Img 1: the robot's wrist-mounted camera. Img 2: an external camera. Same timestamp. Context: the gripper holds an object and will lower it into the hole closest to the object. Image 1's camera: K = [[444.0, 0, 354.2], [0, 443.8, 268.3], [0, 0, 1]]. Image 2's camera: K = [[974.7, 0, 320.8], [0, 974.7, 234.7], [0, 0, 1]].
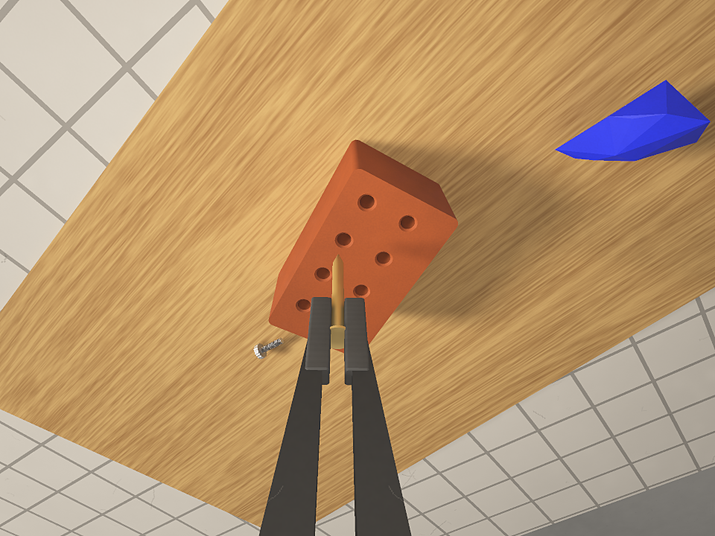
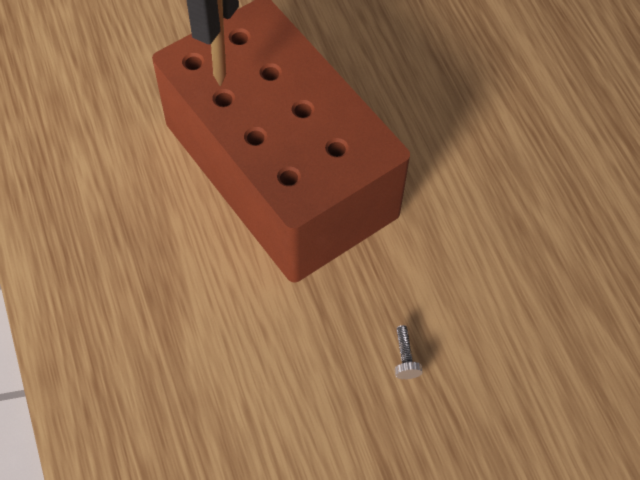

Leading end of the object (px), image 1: x=338, y=254
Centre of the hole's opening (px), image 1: x=344, y=240
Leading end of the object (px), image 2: x=220, y=85
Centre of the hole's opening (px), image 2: x=223, y=98
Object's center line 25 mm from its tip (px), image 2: x=217, y=38
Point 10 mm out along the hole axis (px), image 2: x=221, y=80
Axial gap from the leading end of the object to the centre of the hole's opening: 11 mm
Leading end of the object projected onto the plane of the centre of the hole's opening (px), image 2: x=222, y=104
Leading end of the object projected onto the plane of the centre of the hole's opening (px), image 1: x=338, y=242
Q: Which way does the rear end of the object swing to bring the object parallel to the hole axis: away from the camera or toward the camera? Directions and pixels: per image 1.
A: Toward
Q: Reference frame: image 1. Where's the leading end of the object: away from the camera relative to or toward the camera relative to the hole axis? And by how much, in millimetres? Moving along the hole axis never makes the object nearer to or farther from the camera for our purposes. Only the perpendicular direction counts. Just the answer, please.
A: Away, 1 mm
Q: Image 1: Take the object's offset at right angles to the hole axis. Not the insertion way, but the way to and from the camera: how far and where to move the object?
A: 1 mm closer to the camera
